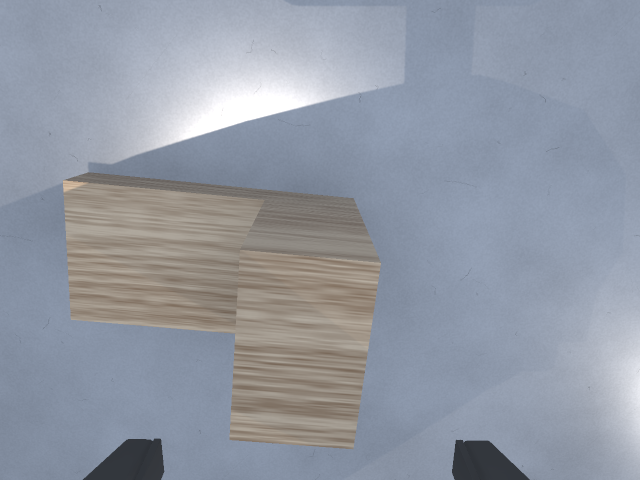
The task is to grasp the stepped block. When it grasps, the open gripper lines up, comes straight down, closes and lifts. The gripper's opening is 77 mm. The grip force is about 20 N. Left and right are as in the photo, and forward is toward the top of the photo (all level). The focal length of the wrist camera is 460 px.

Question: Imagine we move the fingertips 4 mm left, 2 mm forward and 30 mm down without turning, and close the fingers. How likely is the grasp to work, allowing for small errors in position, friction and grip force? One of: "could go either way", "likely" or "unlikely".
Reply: could go either way
